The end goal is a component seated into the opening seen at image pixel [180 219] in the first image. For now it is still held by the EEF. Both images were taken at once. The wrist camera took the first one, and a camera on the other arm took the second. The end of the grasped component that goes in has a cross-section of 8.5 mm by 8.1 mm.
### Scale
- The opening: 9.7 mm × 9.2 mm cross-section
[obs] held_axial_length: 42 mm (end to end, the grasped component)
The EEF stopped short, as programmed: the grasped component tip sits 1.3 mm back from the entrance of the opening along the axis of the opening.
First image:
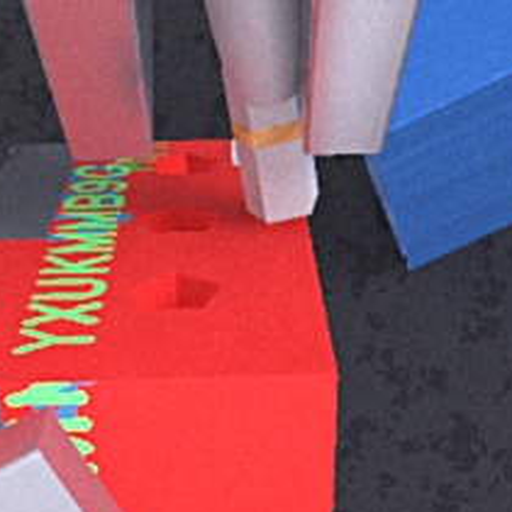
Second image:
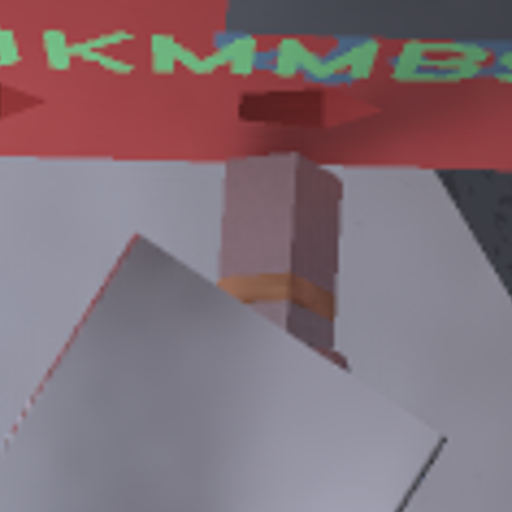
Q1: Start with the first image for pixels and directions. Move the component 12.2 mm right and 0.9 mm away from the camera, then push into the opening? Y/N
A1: No. That move goes the wrong way. Tilt the component's rear end 9.0° right and 2.7° away from the camera, pivoting on its tip. Turn it 5.7° clockwise, as seen from its rear end. Shift the component 12.2 mm left and 0.9 mm away from the camera. Then guide it straight in.
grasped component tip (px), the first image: (284, 208)
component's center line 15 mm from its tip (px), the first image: (263, 70)
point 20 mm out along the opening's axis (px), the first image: (169, 29)
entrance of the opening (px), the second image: (303, 108)
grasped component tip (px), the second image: (279, 175)
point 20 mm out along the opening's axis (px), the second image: (297, 426)
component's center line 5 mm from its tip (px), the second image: (275, 245)
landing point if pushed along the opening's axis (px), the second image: (279, 155)
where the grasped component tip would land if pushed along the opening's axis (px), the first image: (284, 219)
